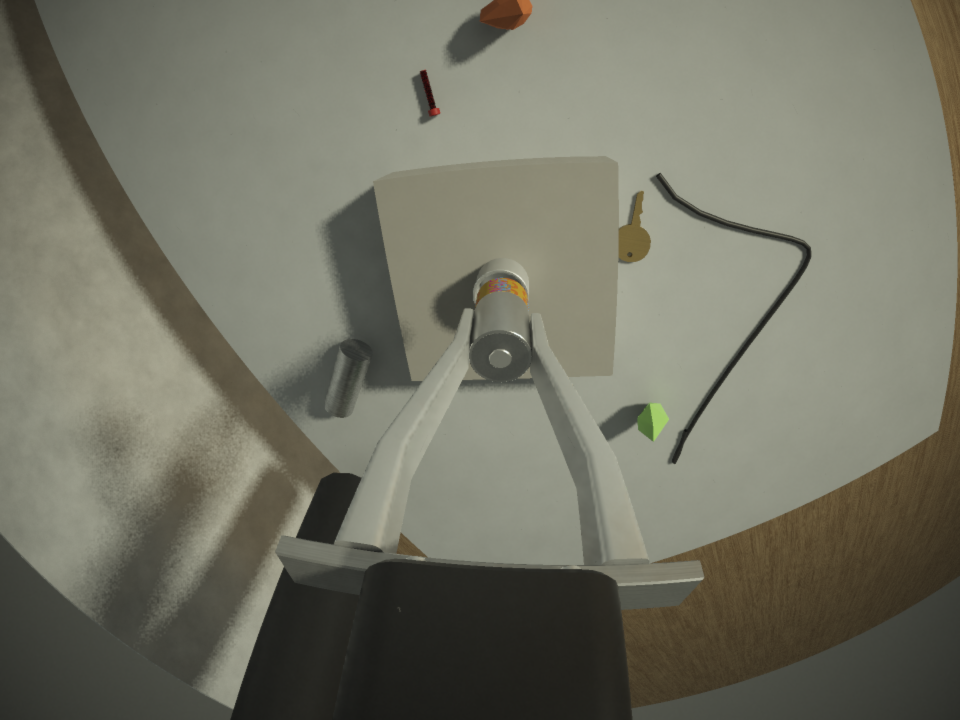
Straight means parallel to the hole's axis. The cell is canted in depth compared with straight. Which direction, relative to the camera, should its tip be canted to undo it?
Away from the camera

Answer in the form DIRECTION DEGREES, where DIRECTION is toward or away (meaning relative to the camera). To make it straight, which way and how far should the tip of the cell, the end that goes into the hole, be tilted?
away 3

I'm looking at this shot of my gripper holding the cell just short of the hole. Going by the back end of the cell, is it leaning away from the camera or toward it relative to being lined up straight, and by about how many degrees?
Away from the camera, 3°

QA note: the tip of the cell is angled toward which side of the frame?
Left

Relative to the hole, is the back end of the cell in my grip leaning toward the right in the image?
Yes

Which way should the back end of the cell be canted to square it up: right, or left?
It should be canted left.

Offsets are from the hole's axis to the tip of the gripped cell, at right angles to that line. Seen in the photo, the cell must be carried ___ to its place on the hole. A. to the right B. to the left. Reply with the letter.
B

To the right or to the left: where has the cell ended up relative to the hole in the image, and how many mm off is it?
To the right, 1.2 mm

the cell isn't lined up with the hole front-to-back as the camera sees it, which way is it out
forward, toward the camera
